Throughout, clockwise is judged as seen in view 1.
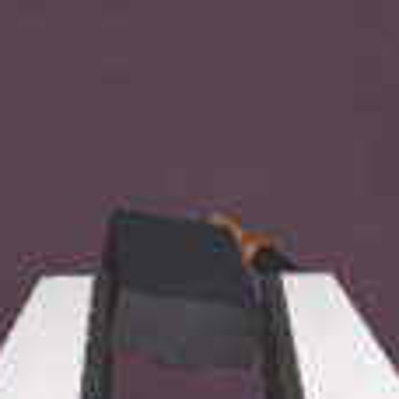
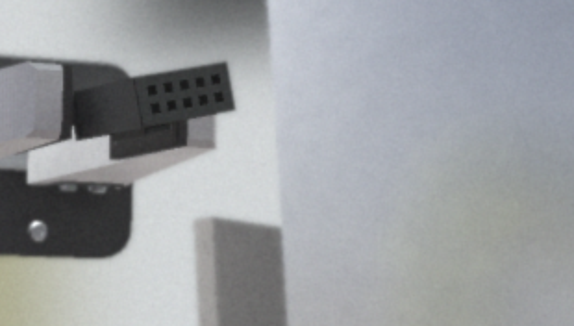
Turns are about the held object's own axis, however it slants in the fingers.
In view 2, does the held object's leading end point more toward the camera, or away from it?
toward
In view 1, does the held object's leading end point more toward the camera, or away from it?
away
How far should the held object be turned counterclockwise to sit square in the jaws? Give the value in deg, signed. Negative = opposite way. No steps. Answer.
13
